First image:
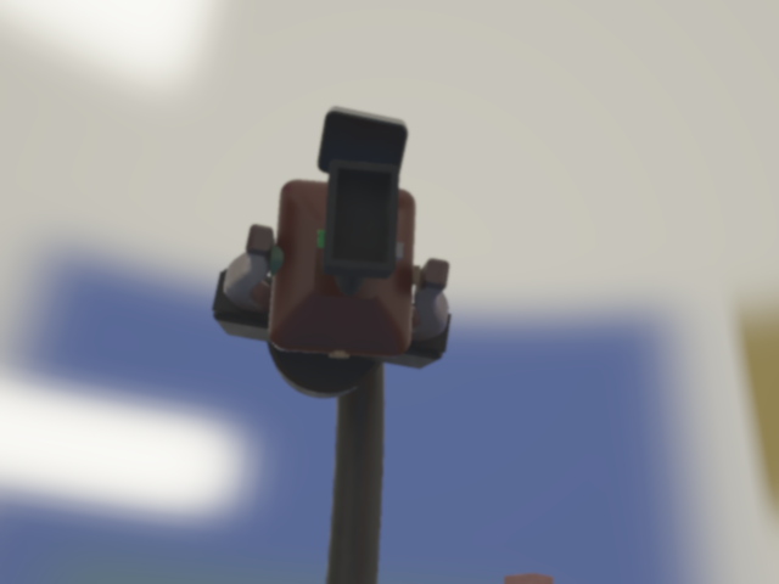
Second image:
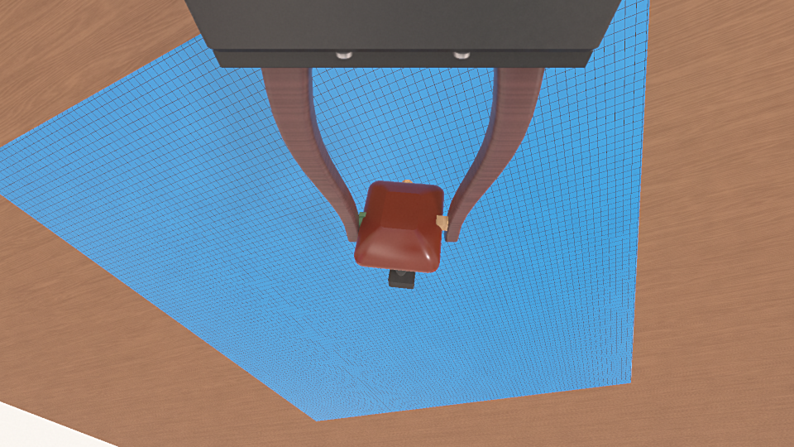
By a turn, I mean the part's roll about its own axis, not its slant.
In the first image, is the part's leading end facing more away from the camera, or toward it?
Toward
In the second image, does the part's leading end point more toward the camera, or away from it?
Away
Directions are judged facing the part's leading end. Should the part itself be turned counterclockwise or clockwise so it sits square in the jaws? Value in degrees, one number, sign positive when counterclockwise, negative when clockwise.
-6.7
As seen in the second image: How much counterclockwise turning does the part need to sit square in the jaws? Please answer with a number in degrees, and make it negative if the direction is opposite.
6.7
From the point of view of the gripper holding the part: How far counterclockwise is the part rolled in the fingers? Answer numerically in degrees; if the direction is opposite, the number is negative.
-6.7
